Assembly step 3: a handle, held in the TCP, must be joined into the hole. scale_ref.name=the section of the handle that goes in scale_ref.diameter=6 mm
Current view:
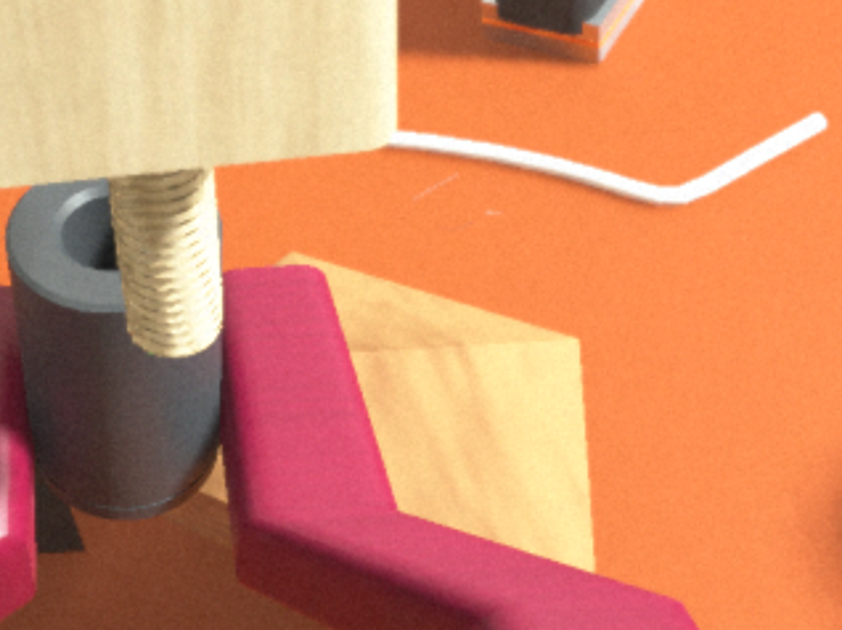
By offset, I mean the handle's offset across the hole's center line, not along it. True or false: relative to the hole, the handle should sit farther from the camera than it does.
True
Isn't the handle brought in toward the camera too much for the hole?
Yes
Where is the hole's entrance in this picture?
[113, 226]
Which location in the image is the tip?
[175, 322]
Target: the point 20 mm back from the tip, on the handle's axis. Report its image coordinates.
[149, 67]
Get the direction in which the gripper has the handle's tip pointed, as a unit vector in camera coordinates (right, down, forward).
[0.08, 0.73, 0.68]
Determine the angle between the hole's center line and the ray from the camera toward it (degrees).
45°
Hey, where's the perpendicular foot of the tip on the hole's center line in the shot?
[110, 187]
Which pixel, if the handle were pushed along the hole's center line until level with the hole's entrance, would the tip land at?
[175, 361]
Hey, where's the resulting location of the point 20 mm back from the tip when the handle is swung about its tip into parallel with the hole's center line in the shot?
[169, 69]
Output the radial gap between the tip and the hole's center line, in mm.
12.9 mm
